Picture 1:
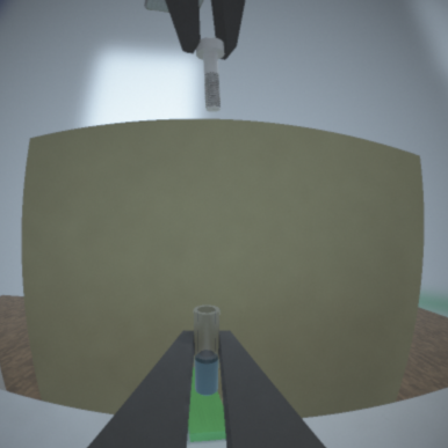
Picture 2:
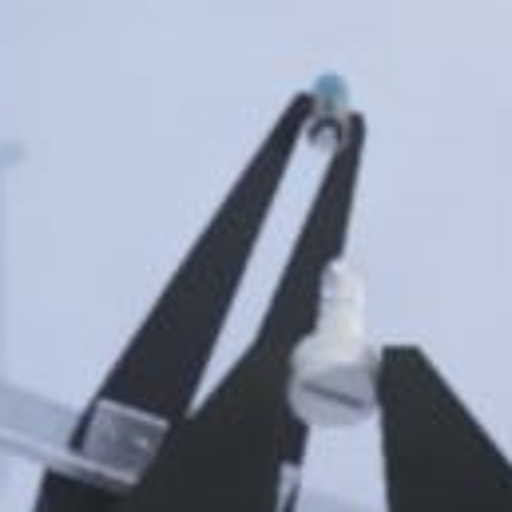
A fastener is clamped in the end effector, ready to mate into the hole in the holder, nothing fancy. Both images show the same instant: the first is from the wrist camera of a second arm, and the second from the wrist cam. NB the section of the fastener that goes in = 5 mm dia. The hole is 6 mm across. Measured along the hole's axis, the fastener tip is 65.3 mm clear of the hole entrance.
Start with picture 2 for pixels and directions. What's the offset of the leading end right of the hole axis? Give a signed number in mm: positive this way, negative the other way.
3

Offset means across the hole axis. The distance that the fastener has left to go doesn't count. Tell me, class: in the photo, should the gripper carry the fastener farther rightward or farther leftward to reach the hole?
It should carry it farther leftward.

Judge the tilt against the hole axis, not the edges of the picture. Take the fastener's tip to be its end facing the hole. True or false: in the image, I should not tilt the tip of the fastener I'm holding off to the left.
False

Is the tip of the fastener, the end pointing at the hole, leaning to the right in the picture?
Yes

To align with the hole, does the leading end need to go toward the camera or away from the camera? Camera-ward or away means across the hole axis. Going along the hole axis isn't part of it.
Away

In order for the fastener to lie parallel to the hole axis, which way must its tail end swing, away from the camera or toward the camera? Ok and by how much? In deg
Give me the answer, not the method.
0 degrees
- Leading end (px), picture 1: [213, 109]
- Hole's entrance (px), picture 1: [206, 309]
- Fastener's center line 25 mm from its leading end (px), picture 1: [209, 48]
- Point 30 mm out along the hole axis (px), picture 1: [206, 216]
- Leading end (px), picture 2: [343, 275]
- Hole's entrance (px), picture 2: [327, 133]
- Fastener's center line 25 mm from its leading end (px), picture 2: [333, 383]
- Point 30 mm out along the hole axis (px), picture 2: [325, 188]
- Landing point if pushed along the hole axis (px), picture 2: [342, 125]
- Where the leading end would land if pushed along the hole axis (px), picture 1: [212, 306]

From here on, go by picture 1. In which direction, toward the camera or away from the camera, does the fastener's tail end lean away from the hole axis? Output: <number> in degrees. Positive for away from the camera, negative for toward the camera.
-1
